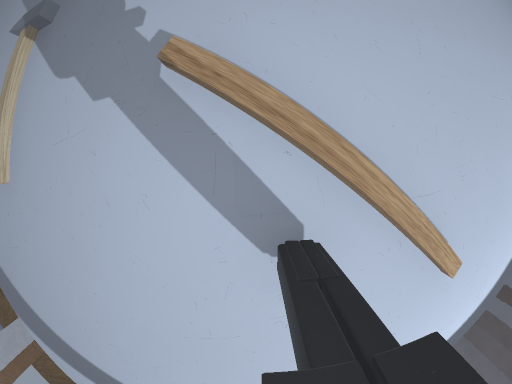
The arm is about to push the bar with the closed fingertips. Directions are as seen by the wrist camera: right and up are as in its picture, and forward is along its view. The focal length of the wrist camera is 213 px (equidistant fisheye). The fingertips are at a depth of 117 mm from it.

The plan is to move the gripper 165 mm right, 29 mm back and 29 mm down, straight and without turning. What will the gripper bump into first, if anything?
Nothing

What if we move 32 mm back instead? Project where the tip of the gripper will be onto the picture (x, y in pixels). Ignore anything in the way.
[312, 277]
